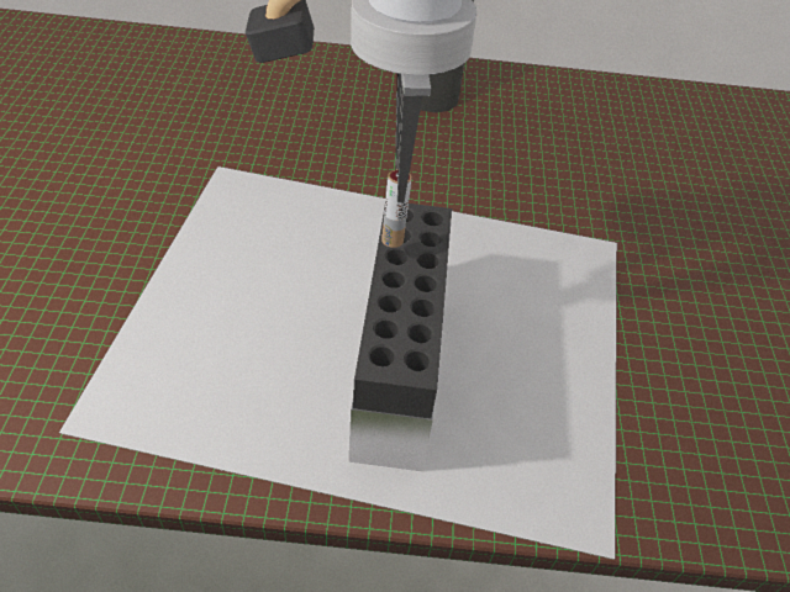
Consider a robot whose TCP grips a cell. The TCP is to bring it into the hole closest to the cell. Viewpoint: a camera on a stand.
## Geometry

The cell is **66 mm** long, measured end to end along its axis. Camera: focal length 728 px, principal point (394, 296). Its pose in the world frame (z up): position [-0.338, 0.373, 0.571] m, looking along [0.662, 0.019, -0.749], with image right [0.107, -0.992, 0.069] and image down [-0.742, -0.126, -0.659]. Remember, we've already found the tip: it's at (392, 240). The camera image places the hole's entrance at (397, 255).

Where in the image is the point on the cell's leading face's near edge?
(391, 247)
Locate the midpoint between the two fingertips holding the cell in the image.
(399, 191)
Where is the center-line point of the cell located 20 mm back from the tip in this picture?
(394, 221)
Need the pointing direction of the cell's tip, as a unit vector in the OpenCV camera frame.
[-0.09, 0.73, 0.68]
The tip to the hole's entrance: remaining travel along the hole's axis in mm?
18.3 mm
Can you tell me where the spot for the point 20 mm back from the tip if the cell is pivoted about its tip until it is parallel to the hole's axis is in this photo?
(394, 223)
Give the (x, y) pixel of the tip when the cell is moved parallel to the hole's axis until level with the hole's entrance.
(391, 256)
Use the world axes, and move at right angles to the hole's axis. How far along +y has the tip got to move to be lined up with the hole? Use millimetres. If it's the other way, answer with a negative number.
-5.2
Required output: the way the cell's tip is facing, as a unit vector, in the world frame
[-0.10, 0.01, -0.99]
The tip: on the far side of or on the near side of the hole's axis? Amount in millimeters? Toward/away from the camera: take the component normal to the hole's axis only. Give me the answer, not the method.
1.0 mm to the near side
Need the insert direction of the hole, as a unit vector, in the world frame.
[0.00, 0.00, -1.00]
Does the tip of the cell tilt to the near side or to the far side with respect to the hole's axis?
near side
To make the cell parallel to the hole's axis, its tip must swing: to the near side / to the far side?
far side
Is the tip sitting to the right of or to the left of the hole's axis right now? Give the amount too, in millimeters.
5.2 mm left
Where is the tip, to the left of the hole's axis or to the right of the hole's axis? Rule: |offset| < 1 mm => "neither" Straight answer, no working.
left
